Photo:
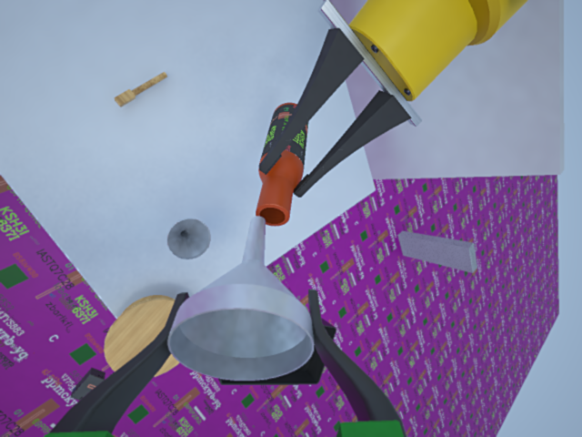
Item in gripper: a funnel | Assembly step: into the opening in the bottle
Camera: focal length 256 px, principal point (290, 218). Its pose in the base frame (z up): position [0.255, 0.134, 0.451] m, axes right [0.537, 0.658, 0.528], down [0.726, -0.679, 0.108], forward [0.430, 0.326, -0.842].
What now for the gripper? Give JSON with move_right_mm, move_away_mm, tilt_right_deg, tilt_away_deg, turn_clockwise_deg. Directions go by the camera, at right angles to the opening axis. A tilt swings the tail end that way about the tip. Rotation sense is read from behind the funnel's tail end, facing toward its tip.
{"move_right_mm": 8.7, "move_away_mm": 2.6, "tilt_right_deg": -4, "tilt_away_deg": 15, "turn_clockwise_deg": 0}
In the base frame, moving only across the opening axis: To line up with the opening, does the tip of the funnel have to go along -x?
No
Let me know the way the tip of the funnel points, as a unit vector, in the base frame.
[-0.11, 0.65, -0.75]
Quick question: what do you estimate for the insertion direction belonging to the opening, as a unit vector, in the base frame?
[-0.23, 0.79, -0.56]
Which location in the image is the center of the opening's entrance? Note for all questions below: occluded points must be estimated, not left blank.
(272, 216)
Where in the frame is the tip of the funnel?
(258, 222)
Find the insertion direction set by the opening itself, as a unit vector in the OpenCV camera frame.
[0.10, -0.77, 0.63]
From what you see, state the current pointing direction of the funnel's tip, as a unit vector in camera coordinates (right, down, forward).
[-0.03, -0.60, 0.80]
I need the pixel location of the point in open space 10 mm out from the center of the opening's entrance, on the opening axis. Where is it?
(270, 227)
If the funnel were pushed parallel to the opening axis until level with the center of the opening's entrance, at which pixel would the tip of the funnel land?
(260, 211)
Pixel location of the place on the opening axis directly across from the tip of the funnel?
(270, 227)
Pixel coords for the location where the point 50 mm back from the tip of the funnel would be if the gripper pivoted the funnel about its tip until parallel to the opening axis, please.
(241, 293)
